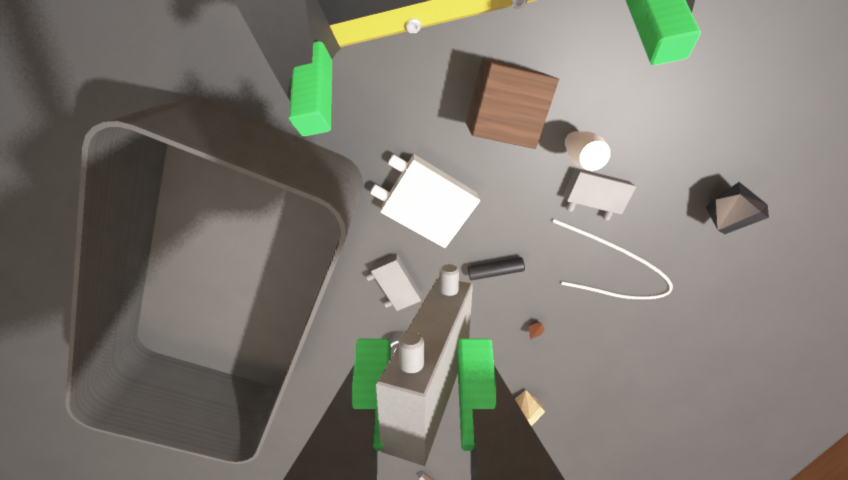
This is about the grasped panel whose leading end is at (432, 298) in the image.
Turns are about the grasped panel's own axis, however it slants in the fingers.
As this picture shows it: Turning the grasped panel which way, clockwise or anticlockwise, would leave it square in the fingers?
Anticlockwise
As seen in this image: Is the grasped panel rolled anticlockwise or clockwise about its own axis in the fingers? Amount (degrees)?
Clockwise, 19 deg
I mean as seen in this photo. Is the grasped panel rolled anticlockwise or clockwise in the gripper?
Clockwise
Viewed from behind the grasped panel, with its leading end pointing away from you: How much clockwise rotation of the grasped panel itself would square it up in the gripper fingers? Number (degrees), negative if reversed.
19
